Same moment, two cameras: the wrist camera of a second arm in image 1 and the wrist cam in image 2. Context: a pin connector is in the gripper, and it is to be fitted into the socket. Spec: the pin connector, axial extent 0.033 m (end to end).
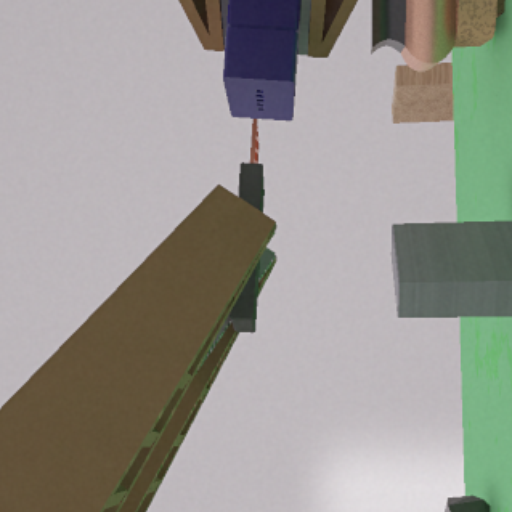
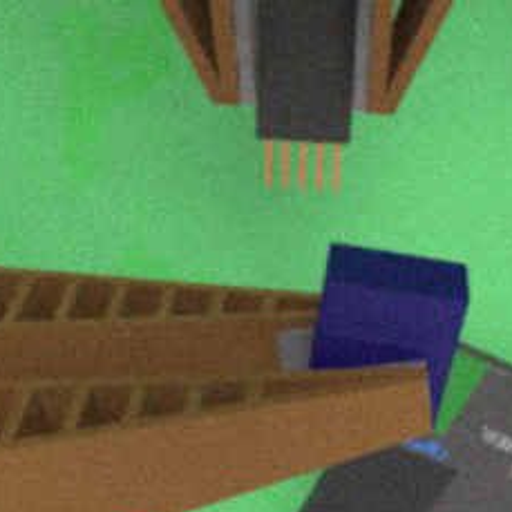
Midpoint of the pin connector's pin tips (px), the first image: [256, 132]
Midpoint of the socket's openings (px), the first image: [260, 100]
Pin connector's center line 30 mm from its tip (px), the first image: [244, 311]
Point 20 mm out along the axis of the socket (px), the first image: [252, 207]
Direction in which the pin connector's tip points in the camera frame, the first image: [0.06, -0.99, 0.10]
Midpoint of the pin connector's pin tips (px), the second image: [301, 187]
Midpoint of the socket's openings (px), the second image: [398, 271]
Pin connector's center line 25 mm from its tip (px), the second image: [308, 11]
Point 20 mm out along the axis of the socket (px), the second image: [425, 149]
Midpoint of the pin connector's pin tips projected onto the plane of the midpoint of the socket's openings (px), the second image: [292, 251]
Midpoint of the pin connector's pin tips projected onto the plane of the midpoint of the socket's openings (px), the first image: [261, 67]
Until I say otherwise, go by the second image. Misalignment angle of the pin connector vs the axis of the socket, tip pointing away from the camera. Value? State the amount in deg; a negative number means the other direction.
-1
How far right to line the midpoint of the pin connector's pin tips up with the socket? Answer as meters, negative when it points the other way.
0.017
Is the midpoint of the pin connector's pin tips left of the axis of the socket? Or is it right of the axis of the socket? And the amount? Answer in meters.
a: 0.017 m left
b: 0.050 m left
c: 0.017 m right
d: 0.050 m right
a
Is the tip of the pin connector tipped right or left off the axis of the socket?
Right
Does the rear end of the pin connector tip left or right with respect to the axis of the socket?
Left
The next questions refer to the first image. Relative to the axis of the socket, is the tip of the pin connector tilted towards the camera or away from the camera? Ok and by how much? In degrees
Away, 6 degrees
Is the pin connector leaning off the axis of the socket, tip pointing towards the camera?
No
